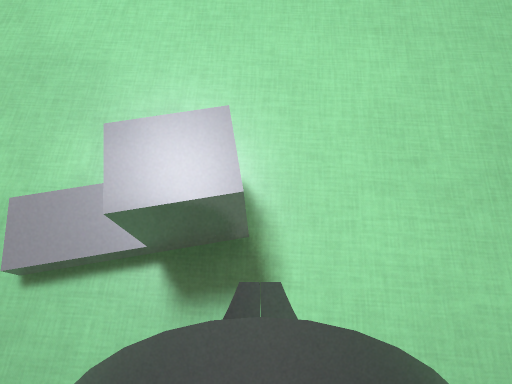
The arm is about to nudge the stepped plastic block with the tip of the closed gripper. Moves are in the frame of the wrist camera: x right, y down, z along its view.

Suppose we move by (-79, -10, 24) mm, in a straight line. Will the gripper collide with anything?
No

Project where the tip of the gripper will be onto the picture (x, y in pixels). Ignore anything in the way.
(71, 253)

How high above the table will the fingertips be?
21 mm

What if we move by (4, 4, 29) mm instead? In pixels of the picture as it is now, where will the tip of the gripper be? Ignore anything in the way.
(268, 284)

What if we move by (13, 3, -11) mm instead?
(300, 314)

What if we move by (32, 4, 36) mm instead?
(329, 279)
